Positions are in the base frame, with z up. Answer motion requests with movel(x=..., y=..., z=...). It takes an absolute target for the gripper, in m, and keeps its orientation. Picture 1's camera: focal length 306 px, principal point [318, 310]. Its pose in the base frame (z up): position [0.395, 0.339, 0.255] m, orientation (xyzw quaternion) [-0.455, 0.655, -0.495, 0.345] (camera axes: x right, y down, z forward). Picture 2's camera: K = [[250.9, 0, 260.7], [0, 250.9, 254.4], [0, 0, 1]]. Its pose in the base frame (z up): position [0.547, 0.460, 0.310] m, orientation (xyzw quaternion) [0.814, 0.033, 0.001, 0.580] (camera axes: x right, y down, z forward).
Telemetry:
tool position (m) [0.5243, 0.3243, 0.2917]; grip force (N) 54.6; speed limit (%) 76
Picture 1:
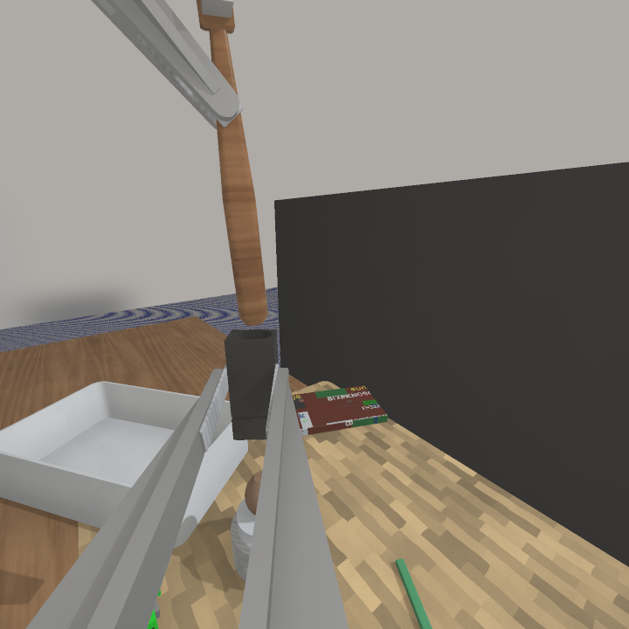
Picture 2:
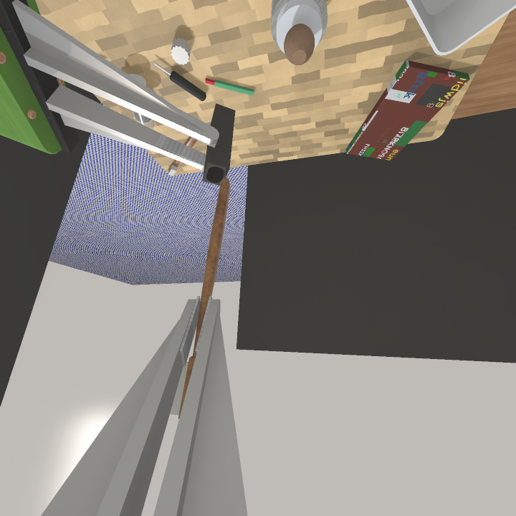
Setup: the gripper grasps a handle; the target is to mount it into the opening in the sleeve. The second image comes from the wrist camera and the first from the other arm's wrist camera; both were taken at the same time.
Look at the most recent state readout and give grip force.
54.6 N
